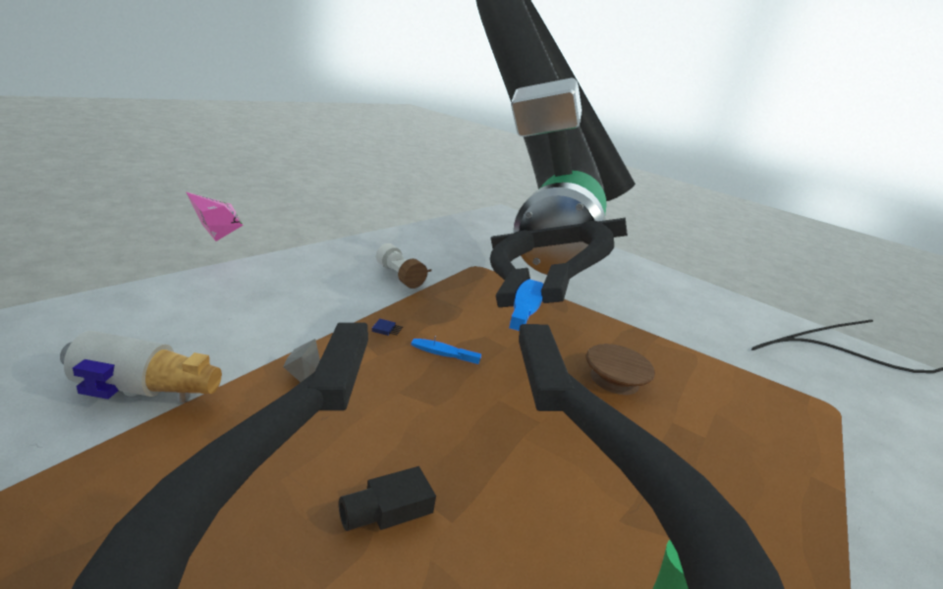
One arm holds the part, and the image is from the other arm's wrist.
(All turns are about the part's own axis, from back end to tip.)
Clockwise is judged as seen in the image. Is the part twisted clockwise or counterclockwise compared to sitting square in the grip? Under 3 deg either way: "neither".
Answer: clockwise
